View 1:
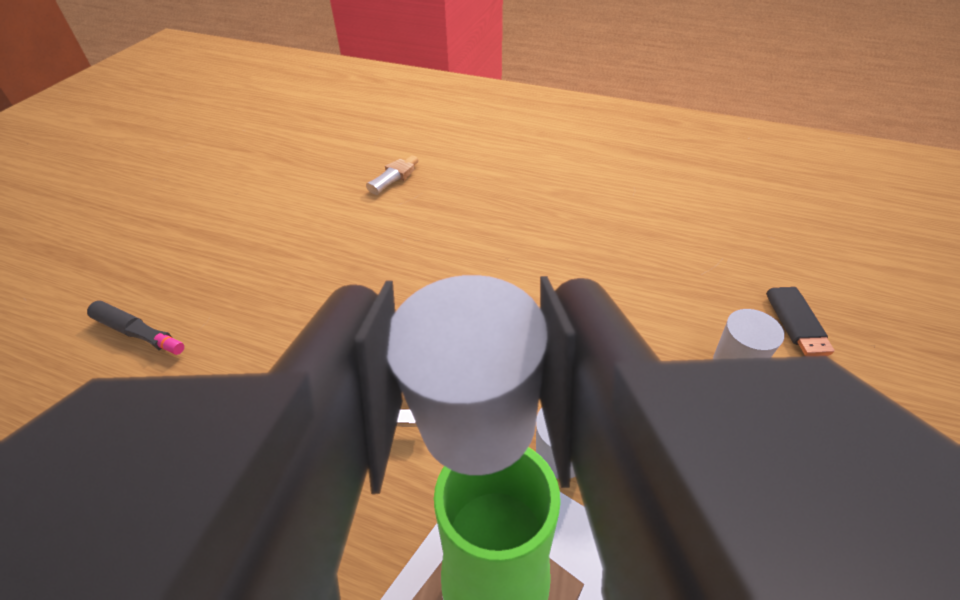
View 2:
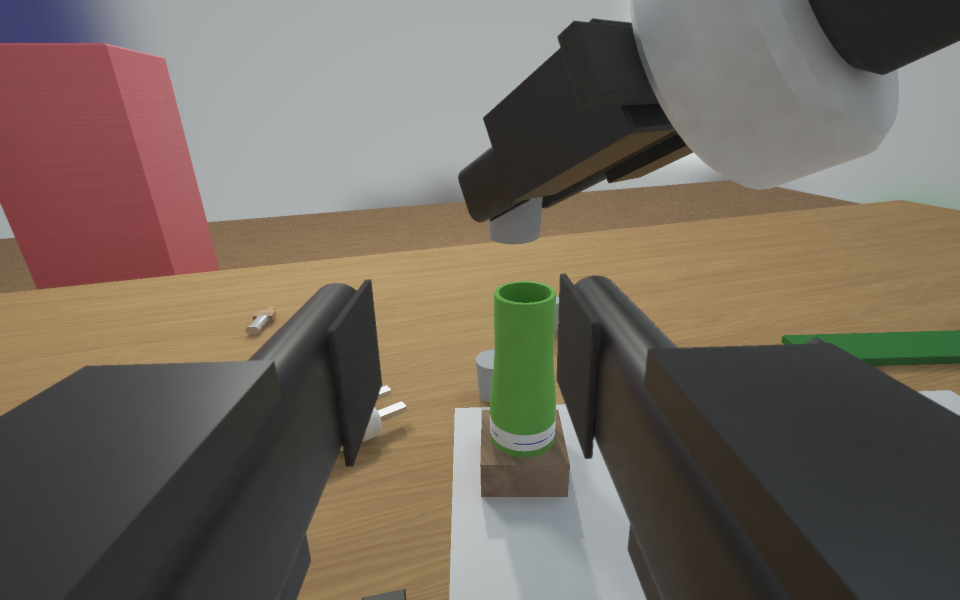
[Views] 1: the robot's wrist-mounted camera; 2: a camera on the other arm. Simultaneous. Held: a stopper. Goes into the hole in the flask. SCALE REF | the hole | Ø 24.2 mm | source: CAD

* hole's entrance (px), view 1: x=496, y=494
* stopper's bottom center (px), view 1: x=478, y=419
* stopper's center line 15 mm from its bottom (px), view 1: x=472, y=376
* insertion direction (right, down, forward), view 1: [0.01, 0.68, 0.73]
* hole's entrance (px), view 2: x=524, y=292
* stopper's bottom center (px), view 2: x=514, y=235
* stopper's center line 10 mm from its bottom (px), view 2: x=514, y=213
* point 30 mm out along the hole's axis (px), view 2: x=526, y=228
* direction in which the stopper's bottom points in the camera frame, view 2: [0.05, 0.89, 0.45]
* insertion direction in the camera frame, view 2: [0.02, 0.92, 0.40]
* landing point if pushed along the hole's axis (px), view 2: x=514, y=291
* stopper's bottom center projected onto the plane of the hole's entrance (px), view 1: x=480, y=480
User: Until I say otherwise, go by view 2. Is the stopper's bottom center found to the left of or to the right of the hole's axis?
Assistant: left
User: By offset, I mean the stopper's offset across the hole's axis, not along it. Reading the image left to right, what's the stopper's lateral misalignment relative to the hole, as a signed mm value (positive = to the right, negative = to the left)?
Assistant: -5 mm
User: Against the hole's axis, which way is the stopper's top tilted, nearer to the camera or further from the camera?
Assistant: nearer
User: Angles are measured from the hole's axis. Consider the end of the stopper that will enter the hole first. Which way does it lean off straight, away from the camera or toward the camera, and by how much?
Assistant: Away from the camera, 3°
